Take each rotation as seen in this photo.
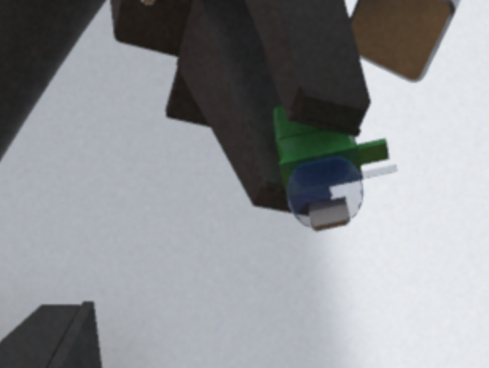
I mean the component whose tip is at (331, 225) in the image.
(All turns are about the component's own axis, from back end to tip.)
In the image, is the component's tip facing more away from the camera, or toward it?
toward

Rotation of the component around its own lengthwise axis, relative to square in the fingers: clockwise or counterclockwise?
counterclockwise
